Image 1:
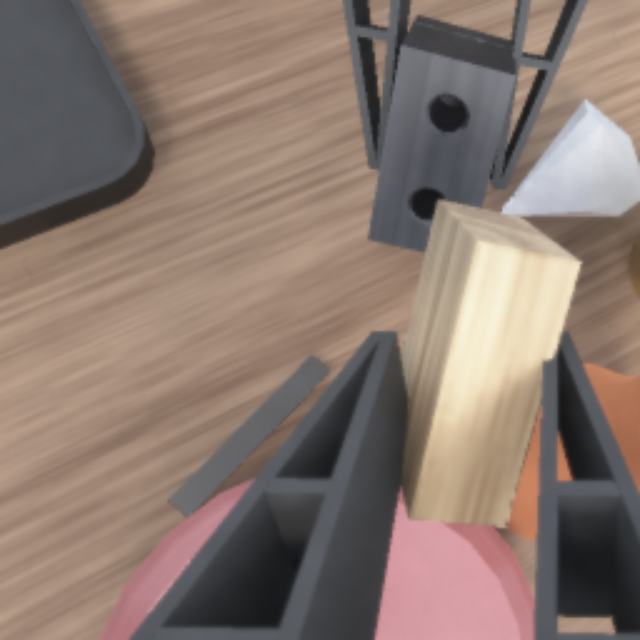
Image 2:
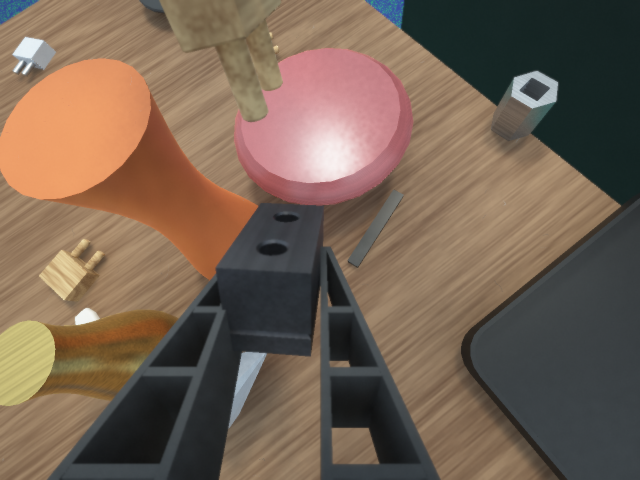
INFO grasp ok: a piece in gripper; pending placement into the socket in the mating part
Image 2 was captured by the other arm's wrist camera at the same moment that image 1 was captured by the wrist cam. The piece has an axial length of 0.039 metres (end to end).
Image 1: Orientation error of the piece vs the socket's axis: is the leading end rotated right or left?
left

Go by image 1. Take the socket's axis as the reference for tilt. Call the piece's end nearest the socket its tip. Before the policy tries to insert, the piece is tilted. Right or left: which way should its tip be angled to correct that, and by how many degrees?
Right, 12 degrees

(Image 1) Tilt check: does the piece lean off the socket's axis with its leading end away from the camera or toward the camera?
away

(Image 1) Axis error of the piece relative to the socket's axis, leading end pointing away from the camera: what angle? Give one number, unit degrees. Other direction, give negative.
17

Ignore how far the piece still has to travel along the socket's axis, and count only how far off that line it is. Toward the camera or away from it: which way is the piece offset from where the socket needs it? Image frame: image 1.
Away

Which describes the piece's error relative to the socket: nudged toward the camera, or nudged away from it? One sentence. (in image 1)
It's nudged away from the camera.

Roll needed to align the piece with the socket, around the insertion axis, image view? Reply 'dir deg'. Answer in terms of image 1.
ccw 2

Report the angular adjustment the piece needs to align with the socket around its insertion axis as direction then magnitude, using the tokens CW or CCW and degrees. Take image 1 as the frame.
CCW 2

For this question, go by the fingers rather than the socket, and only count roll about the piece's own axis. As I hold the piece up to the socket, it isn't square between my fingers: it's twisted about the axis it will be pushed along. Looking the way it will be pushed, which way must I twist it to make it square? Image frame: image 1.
Counterclockwise
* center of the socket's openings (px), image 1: (437, 162)
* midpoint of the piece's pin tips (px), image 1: (433, 290)
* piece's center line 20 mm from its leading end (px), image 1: (459, 335)
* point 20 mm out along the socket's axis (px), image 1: (424, 211)
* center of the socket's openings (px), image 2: (280, 230)
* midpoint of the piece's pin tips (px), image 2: (265, 101)
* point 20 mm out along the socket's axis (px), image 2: (276, 147)
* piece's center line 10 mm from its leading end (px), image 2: (249, 52)
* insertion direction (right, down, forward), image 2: [-0.02, 0.89, 0.46]
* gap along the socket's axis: 28.7 mm
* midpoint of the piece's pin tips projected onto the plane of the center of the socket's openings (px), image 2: (272, 216)
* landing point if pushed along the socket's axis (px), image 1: (449, 209)

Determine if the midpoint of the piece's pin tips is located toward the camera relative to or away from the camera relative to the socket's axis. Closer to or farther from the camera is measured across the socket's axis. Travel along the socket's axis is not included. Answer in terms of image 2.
away

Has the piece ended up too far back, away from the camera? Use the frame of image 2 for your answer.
Yes
